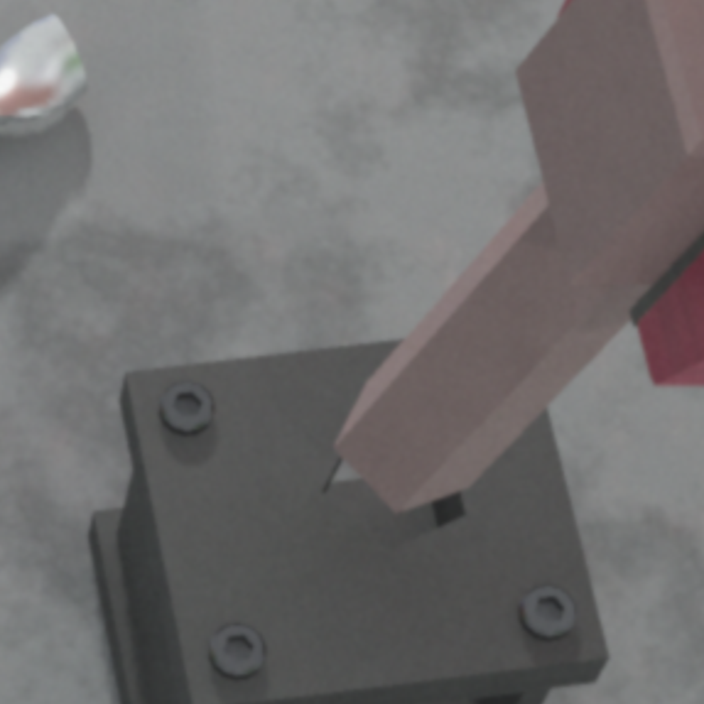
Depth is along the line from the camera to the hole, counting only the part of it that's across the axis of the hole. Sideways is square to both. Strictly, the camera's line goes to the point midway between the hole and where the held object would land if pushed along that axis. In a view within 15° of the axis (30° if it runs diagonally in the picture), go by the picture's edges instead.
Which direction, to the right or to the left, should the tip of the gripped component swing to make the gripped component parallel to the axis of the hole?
right

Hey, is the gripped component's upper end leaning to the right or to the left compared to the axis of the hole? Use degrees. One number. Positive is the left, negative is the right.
-13

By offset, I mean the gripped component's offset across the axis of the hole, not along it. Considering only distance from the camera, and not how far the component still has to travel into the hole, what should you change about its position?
Move it farther from the camera

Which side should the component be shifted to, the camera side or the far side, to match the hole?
The far side, 3 mm.

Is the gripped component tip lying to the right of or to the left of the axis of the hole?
left

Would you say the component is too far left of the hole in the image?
Yes

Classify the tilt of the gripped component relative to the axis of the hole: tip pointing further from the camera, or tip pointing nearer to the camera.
nearer

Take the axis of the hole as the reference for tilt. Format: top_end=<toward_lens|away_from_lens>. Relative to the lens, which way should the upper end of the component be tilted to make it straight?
top_end=toward_lens

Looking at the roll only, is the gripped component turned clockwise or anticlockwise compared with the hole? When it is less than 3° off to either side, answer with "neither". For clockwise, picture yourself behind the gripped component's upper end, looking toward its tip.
neither

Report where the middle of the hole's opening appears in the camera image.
(396, 482)

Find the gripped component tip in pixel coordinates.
(401, 449)

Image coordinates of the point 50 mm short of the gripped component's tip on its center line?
(629, 201)

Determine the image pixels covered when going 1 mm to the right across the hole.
9.6

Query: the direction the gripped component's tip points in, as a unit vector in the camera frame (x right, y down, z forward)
[-0.26, 0.40, 0.88]

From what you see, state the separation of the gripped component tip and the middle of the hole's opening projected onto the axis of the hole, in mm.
13 mm

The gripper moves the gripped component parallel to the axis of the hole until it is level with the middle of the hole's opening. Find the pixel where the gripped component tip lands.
(379, 504)

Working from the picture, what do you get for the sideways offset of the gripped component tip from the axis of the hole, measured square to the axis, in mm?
3 mm
